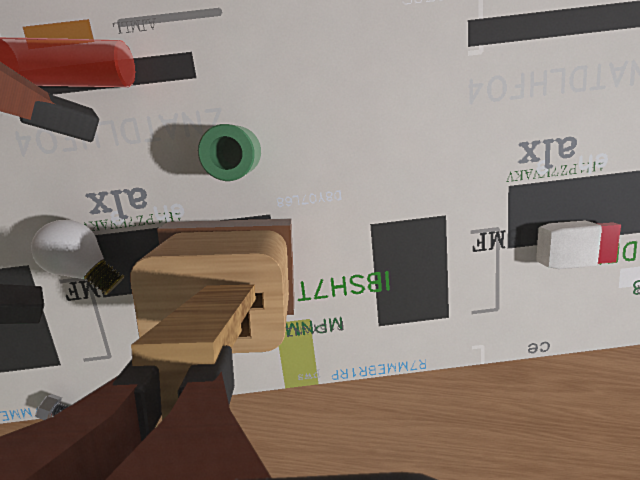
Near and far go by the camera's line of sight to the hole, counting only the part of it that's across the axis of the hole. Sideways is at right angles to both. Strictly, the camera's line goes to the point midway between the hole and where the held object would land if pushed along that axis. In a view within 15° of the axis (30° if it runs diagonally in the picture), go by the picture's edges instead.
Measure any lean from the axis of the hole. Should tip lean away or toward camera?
toward

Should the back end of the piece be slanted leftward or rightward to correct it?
It should be slanted rightward.

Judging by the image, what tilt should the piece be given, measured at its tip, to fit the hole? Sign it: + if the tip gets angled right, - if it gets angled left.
-5°

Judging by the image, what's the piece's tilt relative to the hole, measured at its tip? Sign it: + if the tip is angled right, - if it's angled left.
5°

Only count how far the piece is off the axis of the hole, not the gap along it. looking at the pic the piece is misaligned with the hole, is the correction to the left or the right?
to the right

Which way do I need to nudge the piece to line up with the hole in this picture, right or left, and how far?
Right, 4.2 mm

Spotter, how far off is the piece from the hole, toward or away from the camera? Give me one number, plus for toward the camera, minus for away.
+4.2 mm
